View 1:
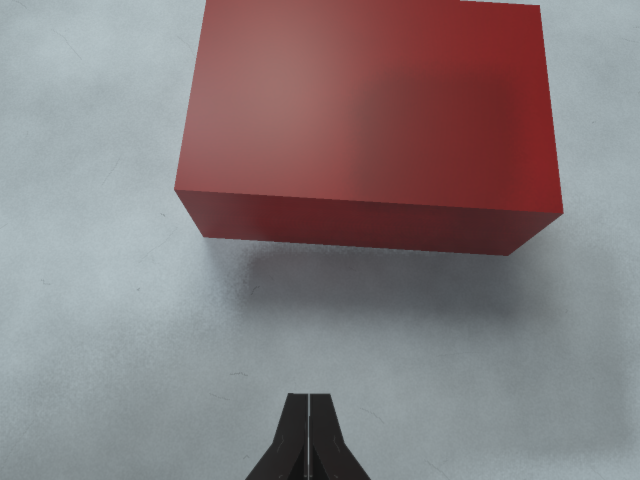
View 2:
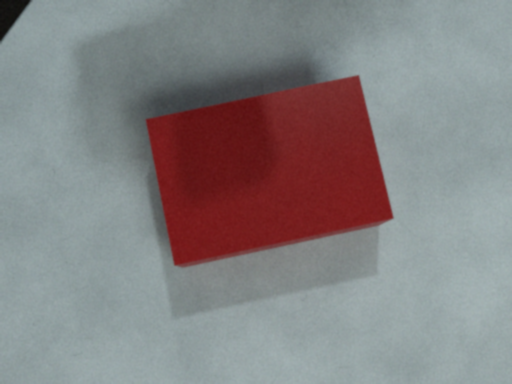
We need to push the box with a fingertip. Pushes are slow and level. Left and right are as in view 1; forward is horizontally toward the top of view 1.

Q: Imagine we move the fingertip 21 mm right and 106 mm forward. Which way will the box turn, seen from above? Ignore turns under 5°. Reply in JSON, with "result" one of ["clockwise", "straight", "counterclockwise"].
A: {"result": "straight"}

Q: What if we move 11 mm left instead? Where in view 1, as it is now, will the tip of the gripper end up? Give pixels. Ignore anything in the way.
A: (267, 430)

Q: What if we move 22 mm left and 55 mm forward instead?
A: (235, 228)

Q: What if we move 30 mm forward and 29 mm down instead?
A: (309, 330)

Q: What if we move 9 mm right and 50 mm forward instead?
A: (341, 247)

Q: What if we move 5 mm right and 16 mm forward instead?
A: (329, 366)

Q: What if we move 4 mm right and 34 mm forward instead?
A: (324, 298)

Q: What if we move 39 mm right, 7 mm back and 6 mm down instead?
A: (455, 459)
